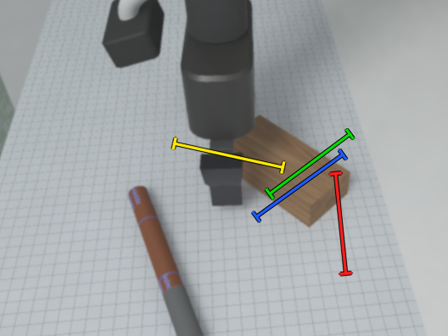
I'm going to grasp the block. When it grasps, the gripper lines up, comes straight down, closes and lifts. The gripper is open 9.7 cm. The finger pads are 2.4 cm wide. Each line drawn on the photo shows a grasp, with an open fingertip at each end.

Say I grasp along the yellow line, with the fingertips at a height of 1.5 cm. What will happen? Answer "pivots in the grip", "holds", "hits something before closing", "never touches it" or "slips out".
hits something before closing
